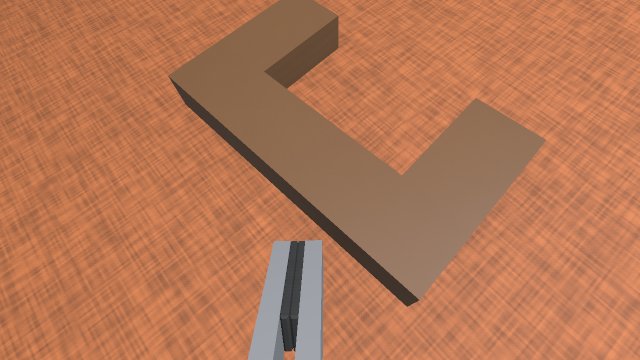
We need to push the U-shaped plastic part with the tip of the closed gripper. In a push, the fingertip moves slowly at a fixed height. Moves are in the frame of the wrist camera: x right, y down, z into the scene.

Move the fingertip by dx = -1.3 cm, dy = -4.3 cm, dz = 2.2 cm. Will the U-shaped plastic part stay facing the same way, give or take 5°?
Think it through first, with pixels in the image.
The push goes from [299, 256] to [268, 126].
In the image, it goes mostly up.
The center of mass is at [328, 130].
The push's line passes left of the center of mass.
Pushing up, left of the center of mass, turns it clockwise.
Answer: No.

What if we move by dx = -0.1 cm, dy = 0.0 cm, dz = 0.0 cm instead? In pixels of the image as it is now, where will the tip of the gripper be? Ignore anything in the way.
[295, 256]

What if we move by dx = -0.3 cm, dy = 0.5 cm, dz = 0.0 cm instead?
[289, 273]

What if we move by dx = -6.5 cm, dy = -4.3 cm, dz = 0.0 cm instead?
[85, 114]
